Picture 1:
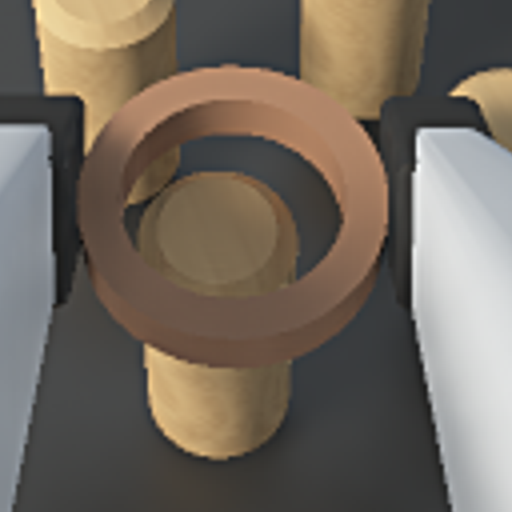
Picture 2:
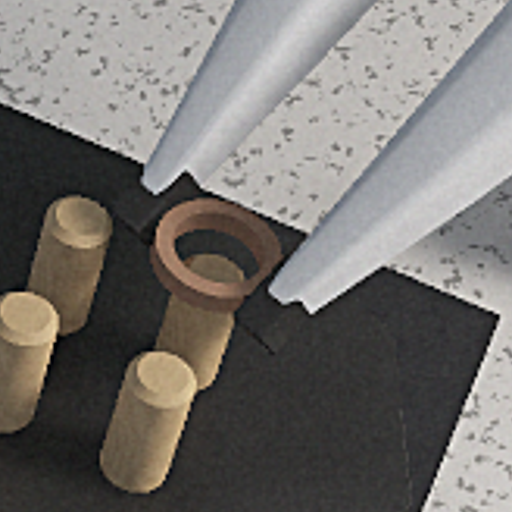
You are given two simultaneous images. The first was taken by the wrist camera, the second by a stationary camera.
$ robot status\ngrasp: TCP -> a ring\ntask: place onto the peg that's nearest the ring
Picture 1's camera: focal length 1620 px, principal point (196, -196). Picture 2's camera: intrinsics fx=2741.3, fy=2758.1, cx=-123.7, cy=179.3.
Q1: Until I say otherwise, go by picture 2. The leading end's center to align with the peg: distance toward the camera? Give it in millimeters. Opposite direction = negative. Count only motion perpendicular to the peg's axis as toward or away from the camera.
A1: 1.3
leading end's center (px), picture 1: (232, 226)
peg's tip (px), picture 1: (217, 229)
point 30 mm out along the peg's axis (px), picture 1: (215, 41)
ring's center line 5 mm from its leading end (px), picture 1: (232, 198)
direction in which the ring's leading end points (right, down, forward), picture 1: [0.02, 0.71, 0.70]
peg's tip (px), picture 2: (214, 273)
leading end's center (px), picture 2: (213, 264)
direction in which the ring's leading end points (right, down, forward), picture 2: [-0.13, 0.67, 0.73]
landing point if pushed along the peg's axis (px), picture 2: (211, 268)
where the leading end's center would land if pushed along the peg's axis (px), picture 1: (232, 235)
